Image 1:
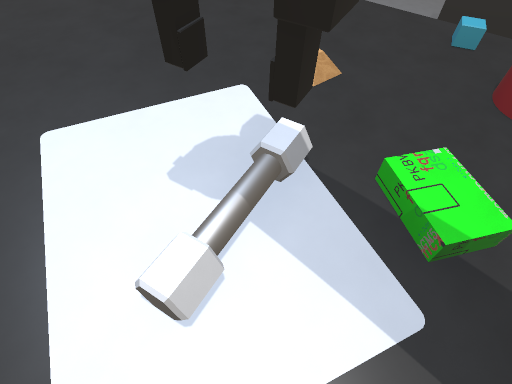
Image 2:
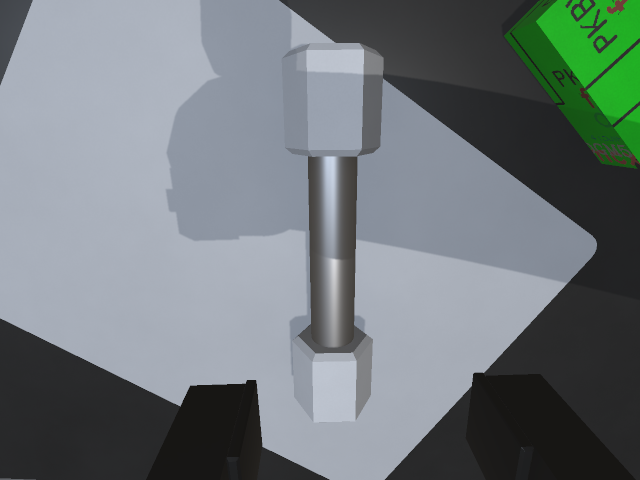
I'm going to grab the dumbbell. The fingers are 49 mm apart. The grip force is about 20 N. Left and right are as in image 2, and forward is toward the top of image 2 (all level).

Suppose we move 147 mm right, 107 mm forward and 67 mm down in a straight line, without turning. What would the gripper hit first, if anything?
Nothing
